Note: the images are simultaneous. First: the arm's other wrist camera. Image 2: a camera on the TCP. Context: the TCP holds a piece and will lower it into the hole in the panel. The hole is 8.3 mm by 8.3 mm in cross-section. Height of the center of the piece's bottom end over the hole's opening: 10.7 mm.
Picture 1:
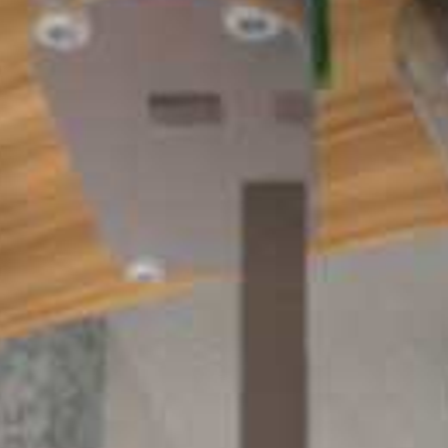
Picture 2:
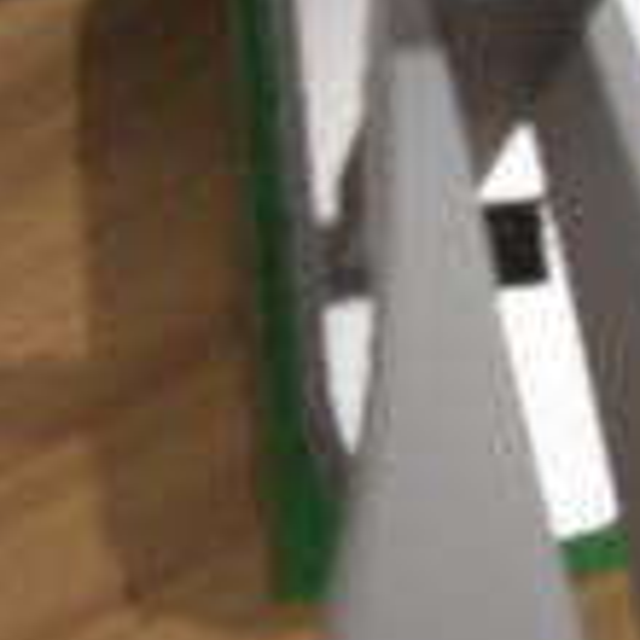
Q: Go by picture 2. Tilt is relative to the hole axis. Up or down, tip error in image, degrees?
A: Down 1.5°
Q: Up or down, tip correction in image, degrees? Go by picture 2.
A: Up 1.5°
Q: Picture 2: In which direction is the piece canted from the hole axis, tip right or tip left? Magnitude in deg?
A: Right, 0.1°
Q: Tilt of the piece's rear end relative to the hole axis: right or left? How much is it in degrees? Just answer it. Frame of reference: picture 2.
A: Left, 0.1°
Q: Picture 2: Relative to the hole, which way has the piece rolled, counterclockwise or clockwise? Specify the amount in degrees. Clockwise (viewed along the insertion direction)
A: Clockwise, 2.6°
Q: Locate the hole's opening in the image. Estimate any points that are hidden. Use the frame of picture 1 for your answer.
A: [186, 111]
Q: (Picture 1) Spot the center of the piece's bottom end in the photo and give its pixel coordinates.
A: [273, 193]
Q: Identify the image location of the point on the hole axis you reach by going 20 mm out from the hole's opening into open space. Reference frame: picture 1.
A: [182, 264]
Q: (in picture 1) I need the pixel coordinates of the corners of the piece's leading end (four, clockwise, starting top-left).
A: [241, 180], [306, 180], [304, 206], [242, 206]
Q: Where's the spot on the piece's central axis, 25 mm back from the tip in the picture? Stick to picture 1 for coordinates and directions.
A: [273, 399]
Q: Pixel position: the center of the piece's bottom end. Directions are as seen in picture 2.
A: [383, 224]
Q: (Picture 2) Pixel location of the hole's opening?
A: [496, 245]
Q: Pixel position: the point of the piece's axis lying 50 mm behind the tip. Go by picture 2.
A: [463, 65]
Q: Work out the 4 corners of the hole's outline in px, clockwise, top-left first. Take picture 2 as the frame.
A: [440, 205], [540, 194], [552, 285], [450, 297]
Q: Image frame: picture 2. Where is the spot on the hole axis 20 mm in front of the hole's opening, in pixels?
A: [533, 203]
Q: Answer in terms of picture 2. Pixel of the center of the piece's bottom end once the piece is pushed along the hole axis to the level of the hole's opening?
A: [370, 245]
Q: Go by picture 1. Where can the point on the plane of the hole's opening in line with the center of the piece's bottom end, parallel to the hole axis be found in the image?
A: [273, 113]
